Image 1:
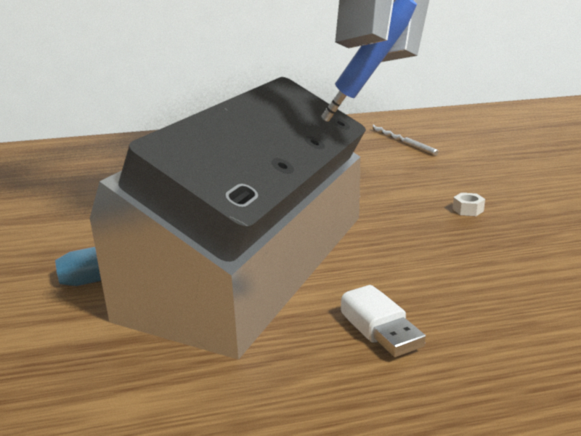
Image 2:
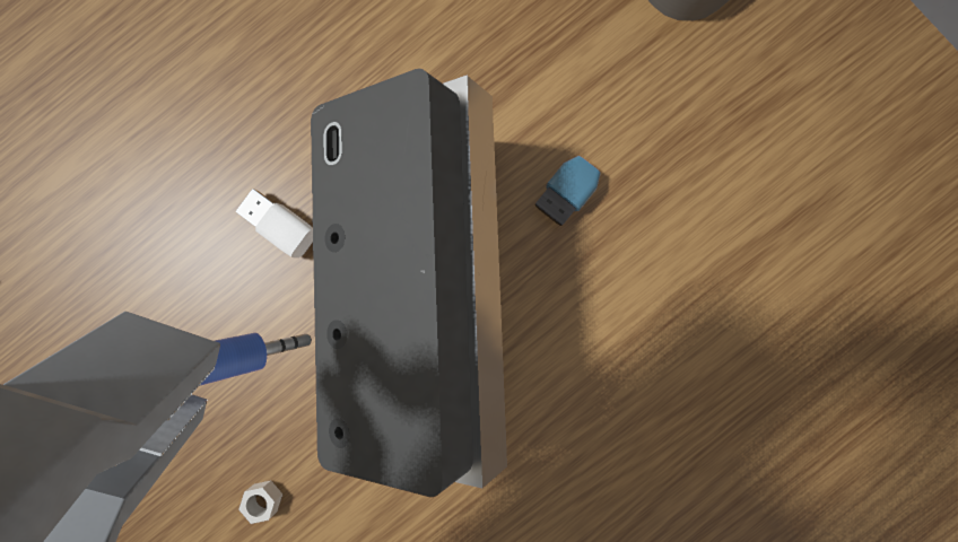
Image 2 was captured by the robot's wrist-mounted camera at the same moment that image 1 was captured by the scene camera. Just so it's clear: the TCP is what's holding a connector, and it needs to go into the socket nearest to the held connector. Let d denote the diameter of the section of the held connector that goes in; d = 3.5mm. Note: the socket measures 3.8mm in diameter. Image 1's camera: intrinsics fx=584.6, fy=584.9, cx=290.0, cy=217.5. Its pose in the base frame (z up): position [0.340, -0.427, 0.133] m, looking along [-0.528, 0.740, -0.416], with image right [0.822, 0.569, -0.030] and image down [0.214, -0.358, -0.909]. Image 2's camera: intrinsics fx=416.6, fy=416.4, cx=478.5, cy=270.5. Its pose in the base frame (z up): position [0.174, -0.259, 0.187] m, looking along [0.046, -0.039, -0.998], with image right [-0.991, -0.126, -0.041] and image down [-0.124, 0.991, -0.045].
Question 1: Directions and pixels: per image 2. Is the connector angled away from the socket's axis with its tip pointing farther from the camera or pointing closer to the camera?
closer
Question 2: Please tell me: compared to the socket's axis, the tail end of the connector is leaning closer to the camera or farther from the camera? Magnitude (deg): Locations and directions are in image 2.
8° farther
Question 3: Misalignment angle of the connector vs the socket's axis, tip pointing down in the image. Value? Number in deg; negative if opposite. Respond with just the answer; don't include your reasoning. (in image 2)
-5
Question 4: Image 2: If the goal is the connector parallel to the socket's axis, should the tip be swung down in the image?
yes
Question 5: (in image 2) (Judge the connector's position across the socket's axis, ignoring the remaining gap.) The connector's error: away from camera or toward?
Toward the camera.
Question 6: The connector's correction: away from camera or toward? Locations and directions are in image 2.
Away from the camera.
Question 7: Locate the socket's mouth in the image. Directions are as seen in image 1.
[314, 142]
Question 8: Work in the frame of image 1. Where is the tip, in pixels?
[324, 119]
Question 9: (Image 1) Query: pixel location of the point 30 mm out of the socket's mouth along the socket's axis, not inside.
[348, 76]
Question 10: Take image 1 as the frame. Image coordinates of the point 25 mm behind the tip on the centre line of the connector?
[362, 66]
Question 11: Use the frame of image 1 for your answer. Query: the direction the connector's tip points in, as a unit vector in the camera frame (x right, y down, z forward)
[-0.53, 0.70, 0.49]
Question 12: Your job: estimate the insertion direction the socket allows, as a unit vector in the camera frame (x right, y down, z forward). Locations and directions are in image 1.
[-0.39, 0.74, 0.55]
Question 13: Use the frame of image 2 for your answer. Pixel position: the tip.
[309, 339]
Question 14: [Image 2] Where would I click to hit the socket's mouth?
[336, 334]
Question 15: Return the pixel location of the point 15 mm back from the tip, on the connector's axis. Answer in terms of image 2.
[253, 352]
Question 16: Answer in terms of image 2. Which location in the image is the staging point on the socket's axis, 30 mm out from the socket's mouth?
[236, 348]
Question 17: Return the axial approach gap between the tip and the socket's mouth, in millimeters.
10
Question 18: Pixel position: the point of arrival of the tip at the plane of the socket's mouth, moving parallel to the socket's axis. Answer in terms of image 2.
[338, 335]
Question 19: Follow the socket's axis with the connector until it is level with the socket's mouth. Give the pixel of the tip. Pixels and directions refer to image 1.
[313, 141]
